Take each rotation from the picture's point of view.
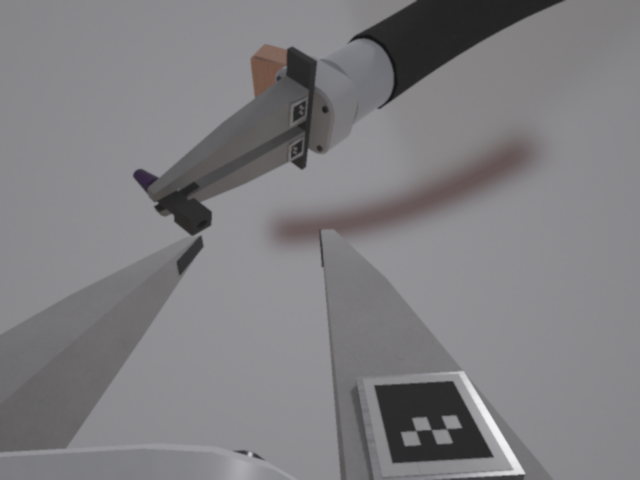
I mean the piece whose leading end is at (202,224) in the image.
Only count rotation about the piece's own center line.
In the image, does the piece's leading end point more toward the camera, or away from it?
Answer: Toward

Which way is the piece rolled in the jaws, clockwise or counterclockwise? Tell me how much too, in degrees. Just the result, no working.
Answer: Clockwise, 14.2°

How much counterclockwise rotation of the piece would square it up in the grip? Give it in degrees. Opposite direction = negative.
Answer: +14.2
